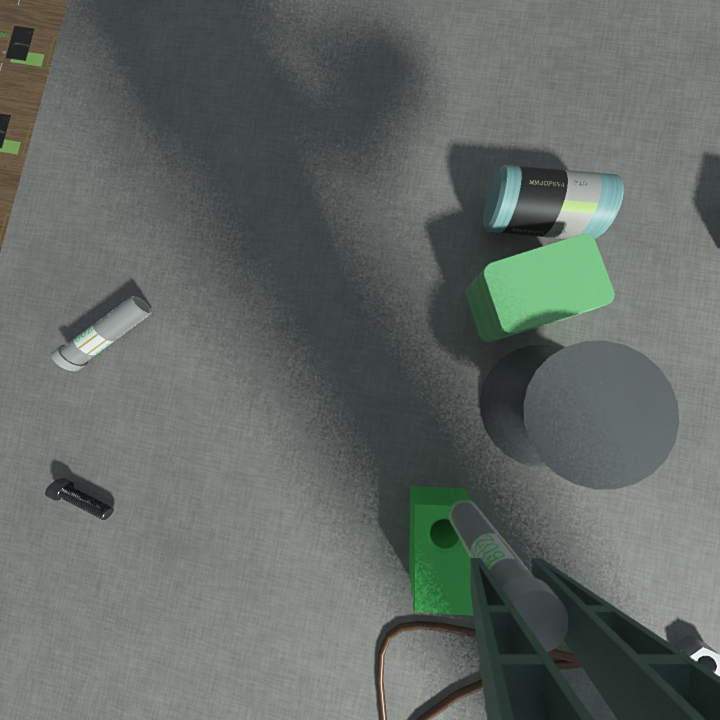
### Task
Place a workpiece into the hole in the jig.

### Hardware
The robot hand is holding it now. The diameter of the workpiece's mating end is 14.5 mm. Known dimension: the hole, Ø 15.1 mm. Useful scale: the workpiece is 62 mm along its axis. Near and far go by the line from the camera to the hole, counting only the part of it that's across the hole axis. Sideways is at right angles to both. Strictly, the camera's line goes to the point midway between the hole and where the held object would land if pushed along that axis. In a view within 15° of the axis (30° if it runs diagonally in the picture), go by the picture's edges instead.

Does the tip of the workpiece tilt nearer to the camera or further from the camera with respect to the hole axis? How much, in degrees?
5° nearer

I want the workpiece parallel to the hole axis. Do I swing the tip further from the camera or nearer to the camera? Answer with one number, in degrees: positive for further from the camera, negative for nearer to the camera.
5

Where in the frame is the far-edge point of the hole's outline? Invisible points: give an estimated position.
(451, 549)

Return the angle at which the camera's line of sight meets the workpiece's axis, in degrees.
30

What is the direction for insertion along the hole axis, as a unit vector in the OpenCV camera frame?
[0.07, 0.06, 1.00]

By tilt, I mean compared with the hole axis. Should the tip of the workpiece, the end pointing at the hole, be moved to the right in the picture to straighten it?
Yes

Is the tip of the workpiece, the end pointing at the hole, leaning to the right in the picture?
No

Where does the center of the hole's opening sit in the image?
(445, 535)

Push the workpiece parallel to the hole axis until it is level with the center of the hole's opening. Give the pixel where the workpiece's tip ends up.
(456, 502)

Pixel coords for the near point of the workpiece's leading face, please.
(457, 501)

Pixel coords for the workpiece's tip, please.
(463, 513)

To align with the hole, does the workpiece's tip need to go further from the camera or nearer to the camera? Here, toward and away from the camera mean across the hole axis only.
Further

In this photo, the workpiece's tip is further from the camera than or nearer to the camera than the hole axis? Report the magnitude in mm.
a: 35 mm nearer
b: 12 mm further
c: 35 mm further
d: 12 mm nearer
d

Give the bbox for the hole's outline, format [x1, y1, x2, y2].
[430, 520, 459, 550]

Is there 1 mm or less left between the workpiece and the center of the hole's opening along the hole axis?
No

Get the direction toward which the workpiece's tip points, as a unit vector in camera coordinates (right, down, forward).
[0.00, 0.00, 1.00]
